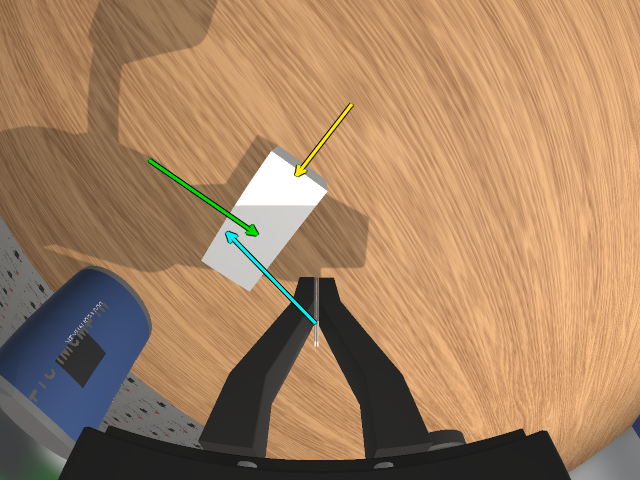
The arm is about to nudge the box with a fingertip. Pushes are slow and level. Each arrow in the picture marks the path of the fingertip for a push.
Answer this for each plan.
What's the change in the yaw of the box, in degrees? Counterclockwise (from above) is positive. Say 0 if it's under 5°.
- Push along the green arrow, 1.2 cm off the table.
37
